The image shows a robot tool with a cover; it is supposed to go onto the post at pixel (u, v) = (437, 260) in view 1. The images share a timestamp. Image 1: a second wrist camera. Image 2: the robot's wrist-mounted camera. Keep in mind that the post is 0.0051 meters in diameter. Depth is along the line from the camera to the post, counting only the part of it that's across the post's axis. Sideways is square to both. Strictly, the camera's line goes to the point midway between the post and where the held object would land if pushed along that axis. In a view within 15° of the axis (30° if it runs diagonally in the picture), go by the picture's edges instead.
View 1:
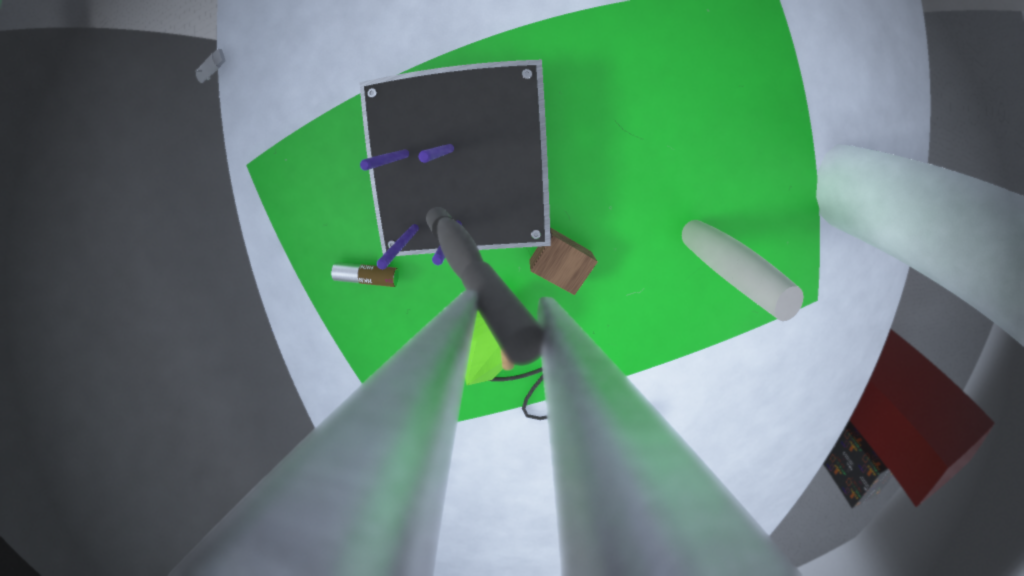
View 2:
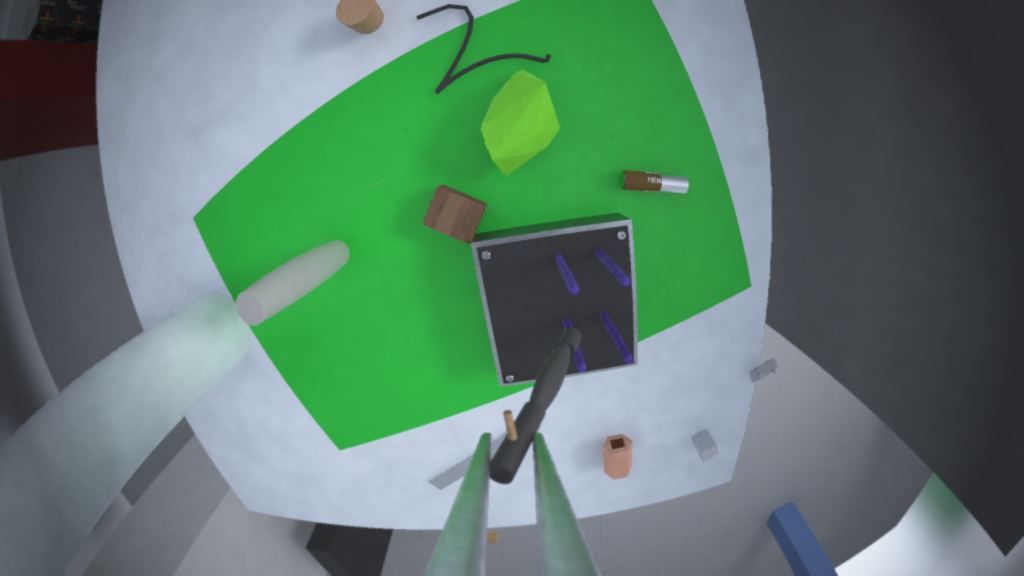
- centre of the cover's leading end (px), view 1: [437, 217]
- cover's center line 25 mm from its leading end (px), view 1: [449, 235]
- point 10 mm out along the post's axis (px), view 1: [432, 269]
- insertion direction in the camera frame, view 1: [0.01, -0.41, 0.91]
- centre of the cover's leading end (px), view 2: [572, 335]
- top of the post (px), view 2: [574, 290]
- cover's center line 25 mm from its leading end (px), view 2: [560, 360]
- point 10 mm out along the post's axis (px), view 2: [577, 297]
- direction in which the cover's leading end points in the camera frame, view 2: [0.35, -0.32, 0.88]
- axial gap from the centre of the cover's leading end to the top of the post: 6.9 mm
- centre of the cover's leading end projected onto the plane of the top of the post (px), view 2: [570, 329]
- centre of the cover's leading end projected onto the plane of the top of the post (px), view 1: [440, 213]
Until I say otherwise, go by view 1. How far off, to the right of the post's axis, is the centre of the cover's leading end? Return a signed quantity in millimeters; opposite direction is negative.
2.8
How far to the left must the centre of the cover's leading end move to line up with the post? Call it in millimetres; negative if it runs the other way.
2.8
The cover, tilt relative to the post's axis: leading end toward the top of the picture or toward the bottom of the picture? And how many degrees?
up, 1°
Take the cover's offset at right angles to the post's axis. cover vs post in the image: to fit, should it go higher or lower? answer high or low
low
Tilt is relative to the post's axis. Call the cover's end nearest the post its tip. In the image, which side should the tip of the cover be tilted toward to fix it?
Right
